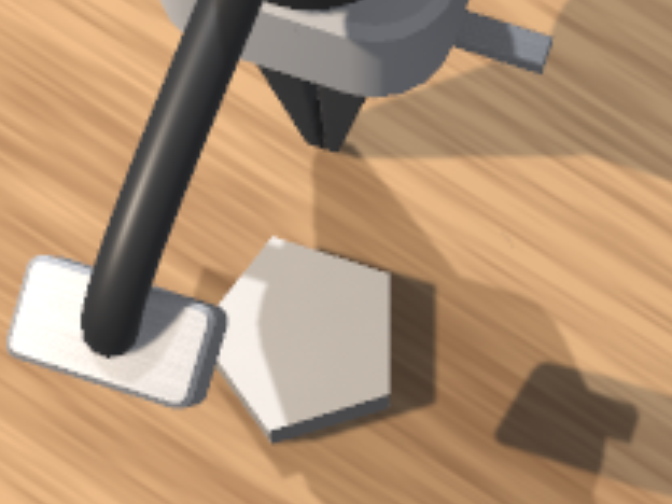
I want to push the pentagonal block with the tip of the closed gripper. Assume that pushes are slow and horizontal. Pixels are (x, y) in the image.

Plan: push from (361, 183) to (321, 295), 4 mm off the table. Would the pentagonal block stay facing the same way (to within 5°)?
Yes.
